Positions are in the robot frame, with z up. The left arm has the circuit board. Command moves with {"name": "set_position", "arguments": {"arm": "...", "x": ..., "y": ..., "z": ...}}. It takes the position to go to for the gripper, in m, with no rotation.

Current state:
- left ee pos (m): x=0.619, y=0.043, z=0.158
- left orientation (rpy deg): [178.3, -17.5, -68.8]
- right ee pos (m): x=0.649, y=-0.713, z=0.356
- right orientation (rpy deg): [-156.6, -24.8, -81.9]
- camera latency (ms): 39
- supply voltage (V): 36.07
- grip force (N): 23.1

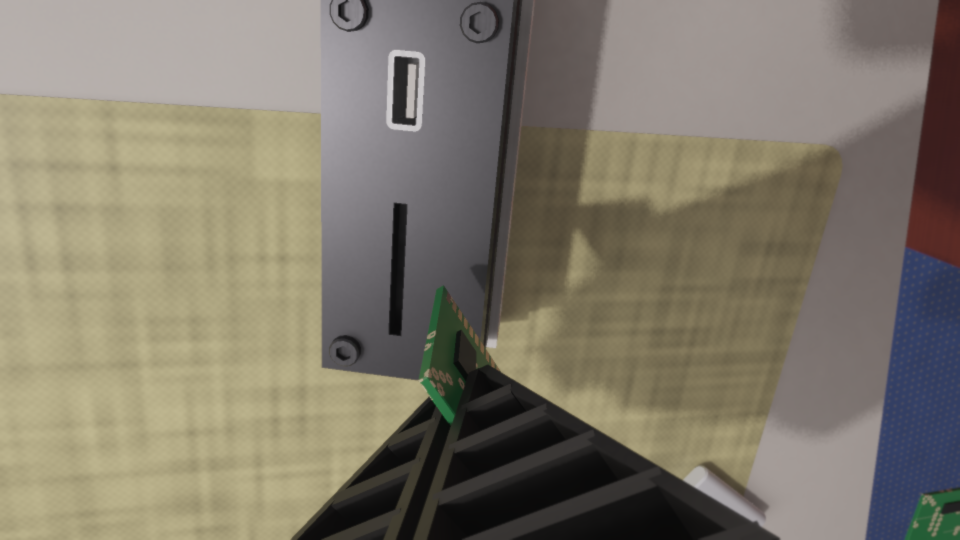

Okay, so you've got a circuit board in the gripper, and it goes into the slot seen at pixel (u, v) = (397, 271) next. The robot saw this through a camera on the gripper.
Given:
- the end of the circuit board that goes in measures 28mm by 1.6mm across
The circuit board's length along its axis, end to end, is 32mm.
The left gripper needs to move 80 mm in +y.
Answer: {"name": "set_position", "arguments": {"arm": "left", "x": 0.619, "y": 0.123, "z": 0.158}}
